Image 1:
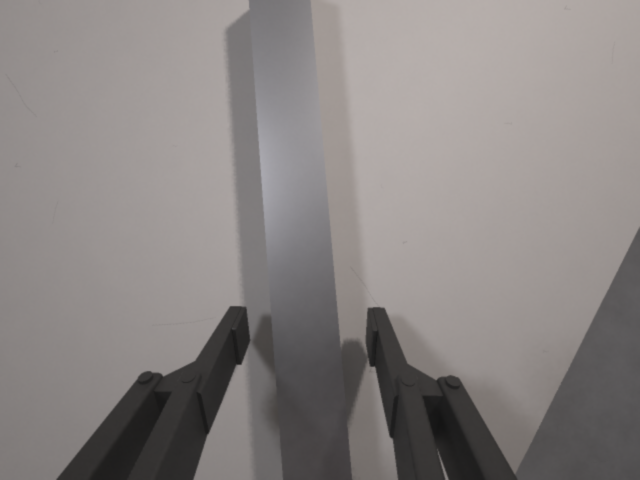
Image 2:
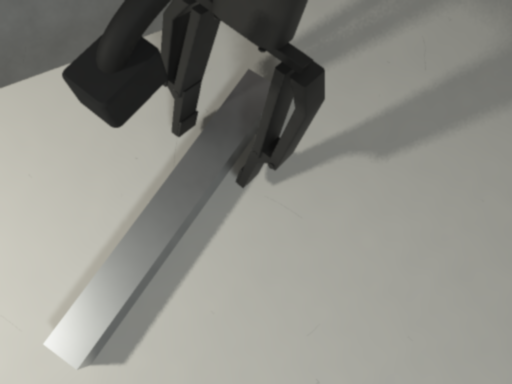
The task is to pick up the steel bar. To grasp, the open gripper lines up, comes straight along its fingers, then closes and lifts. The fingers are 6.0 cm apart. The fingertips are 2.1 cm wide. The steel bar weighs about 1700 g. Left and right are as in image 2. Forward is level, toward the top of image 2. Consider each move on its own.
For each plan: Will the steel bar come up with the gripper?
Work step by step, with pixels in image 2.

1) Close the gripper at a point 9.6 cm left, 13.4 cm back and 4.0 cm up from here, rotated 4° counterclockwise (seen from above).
Open fingertips: [27, 297] and [94, 350]
Their height above the table: 5.5 cm
Way in: clear.
Between the pads: nothing. They close 2.6 cm short of it.
Answer: No

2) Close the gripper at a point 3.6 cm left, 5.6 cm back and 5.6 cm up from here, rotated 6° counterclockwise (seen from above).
Open fingertips: [115, 181] and [186, 228]
Their height above the table: 7.0 cm
Way in: clear.
Between the pads: nothing. They close 4.4 cm short of it.
Answer: No
